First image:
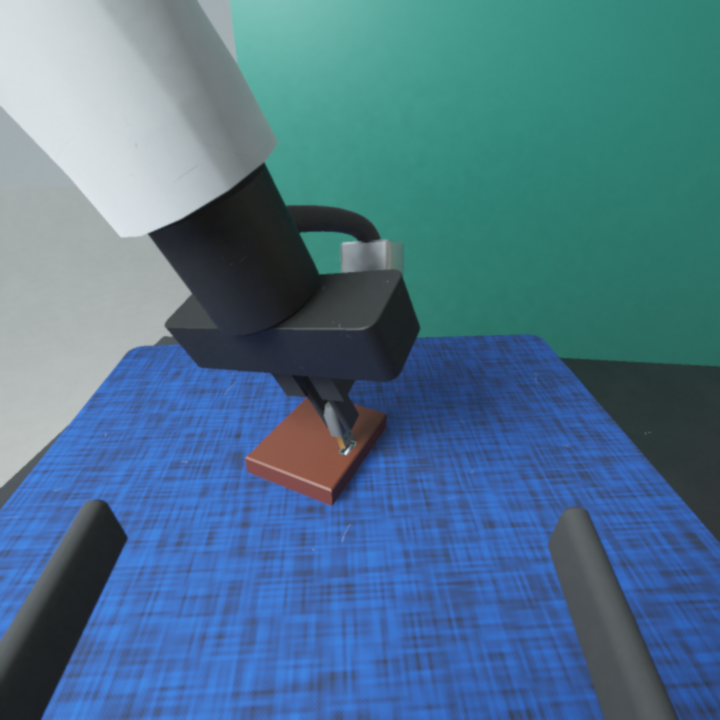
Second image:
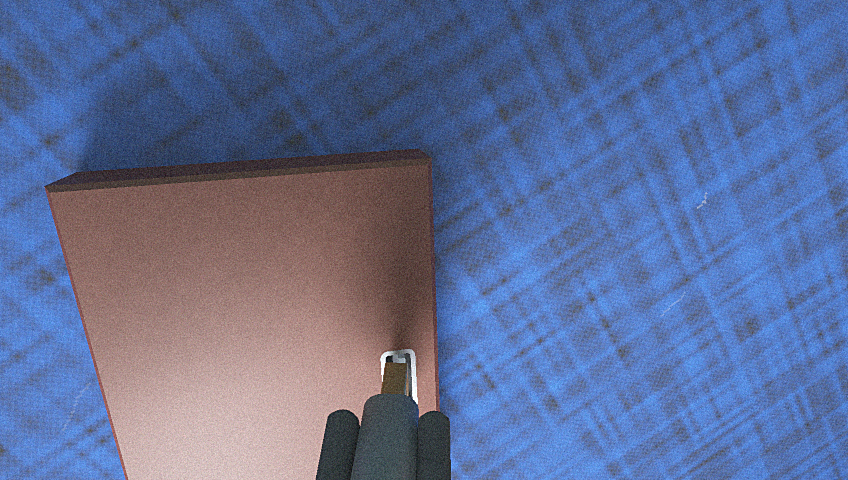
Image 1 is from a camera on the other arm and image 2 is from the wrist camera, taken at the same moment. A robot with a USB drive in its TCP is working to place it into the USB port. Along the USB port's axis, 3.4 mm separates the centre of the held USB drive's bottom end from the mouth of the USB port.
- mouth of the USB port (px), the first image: (347, 447)
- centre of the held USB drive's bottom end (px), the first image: (347, 442)
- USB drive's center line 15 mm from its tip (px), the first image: (341, 424)
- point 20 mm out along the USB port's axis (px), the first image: (347, 423)
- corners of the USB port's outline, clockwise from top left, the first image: (348, 440), (355, 442), (346, 454), (339, 452)
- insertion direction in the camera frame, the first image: [0.01, 0.86, 0.51]
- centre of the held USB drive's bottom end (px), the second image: (397, 386)
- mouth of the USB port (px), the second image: (399, 381)
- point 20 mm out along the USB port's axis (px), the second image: (417, 446)
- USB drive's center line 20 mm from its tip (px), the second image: (388, 467)
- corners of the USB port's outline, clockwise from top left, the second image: (385, 356), (410, 352), (413, 405), (388, 409)
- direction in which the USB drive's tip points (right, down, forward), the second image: [0.03, -0.41, 0.91]
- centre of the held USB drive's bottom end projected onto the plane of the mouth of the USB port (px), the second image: (394, 377)
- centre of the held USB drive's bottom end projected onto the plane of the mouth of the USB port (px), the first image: (347, 446)
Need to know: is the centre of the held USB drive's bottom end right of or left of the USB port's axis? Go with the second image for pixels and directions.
left
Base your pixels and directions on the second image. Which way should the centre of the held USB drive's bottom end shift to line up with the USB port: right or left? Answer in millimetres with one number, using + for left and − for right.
-0.7
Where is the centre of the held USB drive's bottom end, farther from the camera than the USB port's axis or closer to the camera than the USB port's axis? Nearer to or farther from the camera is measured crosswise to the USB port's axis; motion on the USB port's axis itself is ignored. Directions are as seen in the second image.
closer
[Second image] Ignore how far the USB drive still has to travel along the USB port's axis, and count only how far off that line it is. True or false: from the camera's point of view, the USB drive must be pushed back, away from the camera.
True
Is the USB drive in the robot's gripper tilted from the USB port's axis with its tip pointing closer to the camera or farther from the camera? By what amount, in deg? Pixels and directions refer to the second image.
closer, 3 deg
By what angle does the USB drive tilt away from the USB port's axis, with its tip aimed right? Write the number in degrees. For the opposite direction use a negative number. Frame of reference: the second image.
+14
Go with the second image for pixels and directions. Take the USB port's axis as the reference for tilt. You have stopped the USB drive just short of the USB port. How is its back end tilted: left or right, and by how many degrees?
Left, 14°
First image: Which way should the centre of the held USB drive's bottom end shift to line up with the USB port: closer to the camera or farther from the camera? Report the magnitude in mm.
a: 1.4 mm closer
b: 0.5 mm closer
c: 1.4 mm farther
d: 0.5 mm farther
a
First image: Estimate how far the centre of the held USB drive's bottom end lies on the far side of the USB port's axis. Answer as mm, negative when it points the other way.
+1.4
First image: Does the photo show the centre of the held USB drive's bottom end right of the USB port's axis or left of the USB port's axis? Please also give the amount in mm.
left, 0.3 mm
